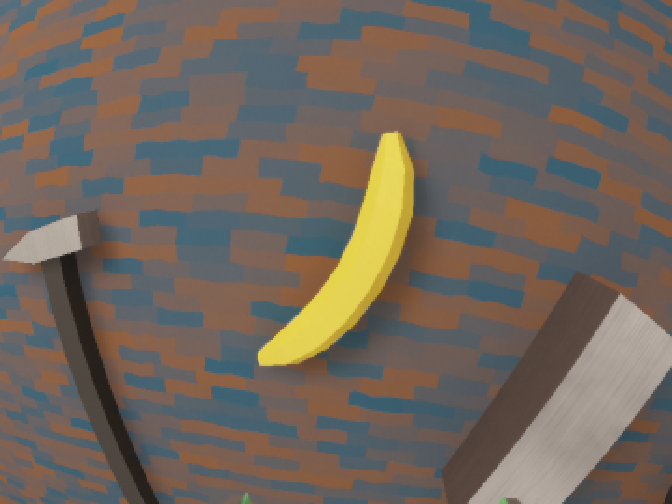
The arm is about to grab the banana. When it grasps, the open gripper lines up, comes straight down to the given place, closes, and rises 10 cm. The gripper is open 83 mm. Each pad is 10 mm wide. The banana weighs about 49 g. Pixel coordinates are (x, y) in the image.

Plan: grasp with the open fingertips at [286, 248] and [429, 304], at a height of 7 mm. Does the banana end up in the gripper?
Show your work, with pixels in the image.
Way in: clear.
The fingers overlap it by 16 mm from their tips.
Width at the pads: 27 mm
Once gripped, the pads press on it about 10° from head-on.
Weight: about 49 g
Center of mass: [349, 272], 6 mm horizontally from the middle of where it's gripped
The pads can hold that.
Answer: Yes
